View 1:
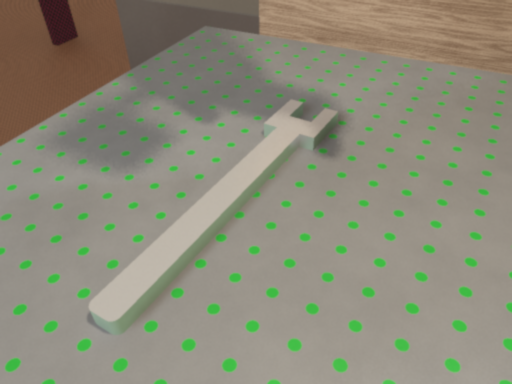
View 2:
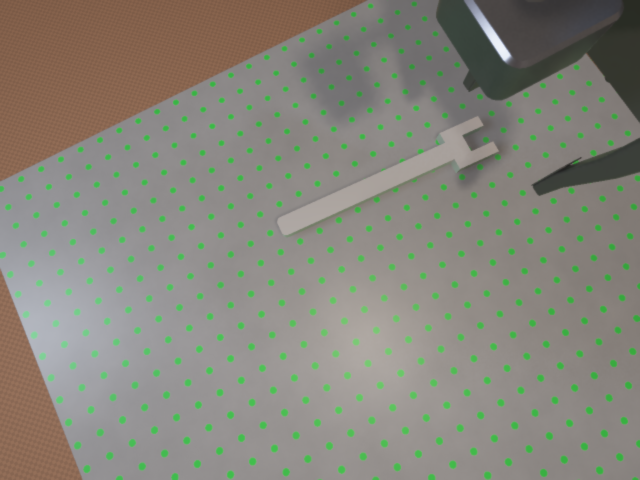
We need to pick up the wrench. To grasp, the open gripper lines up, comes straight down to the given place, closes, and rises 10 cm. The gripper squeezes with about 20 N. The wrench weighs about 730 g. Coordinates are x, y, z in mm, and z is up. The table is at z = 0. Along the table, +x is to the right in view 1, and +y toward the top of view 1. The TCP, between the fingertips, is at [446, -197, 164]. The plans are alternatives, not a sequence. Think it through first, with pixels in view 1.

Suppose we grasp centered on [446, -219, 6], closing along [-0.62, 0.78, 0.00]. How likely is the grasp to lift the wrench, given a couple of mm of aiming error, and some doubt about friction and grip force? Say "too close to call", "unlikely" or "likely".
Open fingertips: [282, 165] and [361, 219]
Their height above the table: 6 mm
Way in: a finger hits the wrench at [273, 161].
Answer: unlikely

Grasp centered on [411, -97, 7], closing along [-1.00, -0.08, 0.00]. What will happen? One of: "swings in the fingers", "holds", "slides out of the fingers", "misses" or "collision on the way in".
Open fingertips: [226, 113] and [310, 107]
Their height above the table: 7 mm
Way in: clear.
The fingers overlap it by 6 mm from their tips.
Width at the pads: 22 mm
Once gripped, the pads press on it about 15° from head-on.
Weight: about 730 g
Center of mass: [244, 179], 119 mm horizontally from the middle of where it's gripped
That's more twist than the pads can resist.
Answer: swings in the fingers
